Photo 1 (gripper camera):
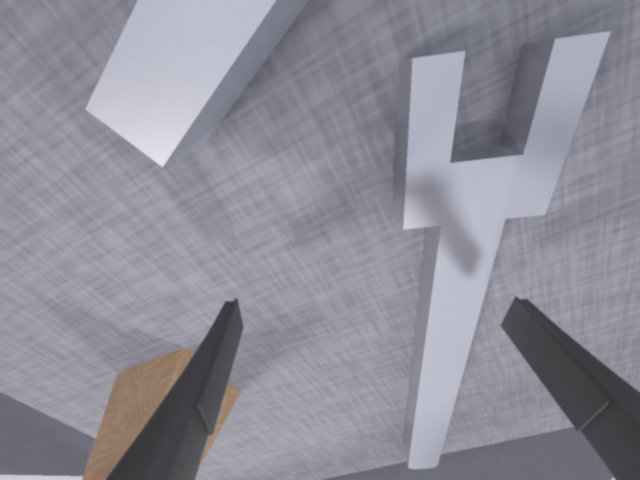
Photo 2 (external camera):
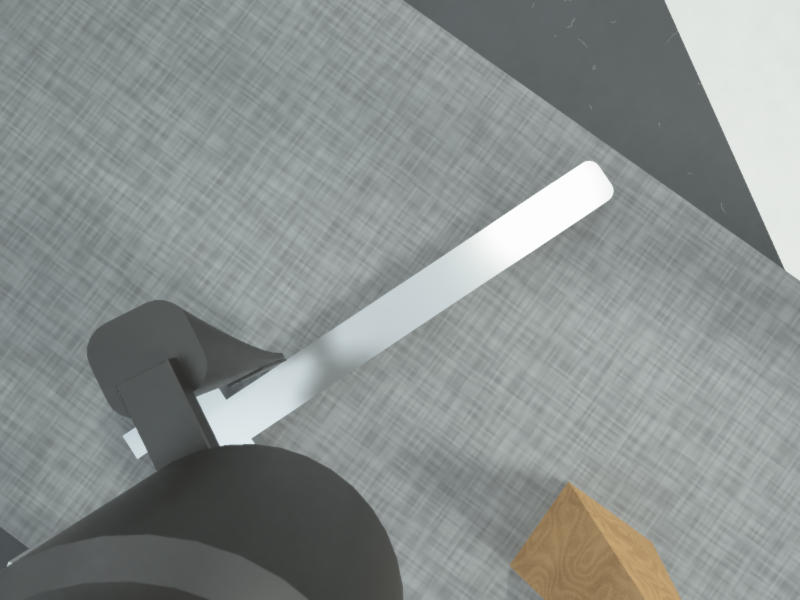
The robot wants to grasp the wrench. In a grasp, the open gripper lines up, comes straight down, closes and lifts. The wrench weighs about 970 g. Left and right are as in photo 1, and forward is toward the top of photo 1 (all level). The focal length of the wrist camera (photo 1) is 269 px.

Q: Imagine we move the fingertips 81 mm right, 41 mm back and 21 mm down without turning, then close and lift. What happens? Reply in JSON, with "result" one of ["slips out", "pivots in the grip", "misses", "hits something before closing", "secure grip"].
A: {"result": "secure grip"}
